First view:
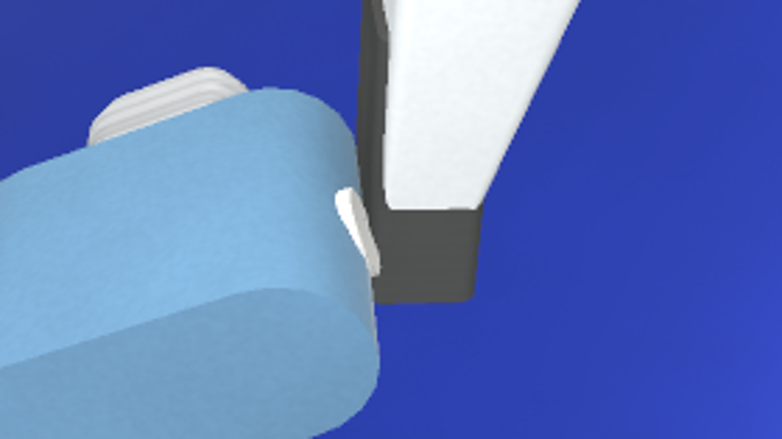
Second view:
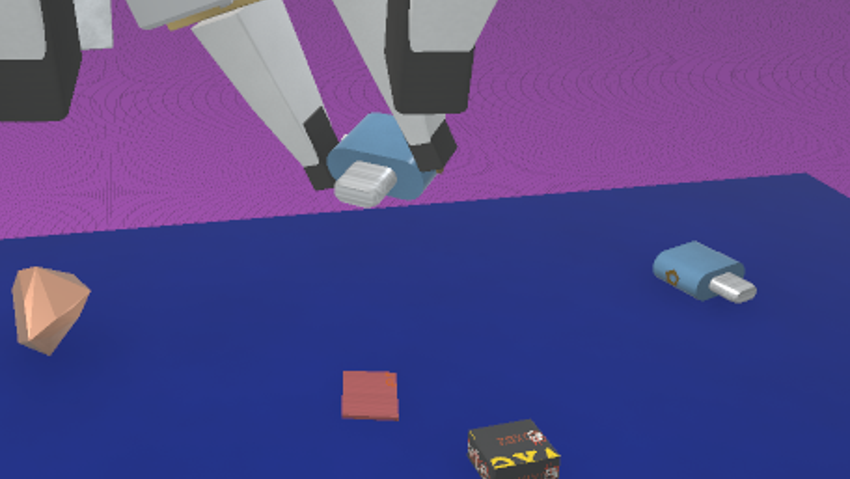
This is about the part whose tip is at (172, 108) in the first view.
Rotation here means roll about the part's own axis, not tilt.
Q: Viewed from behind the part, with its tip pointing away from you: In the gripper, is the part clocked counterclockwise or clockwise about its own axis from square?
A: Counterclockwise
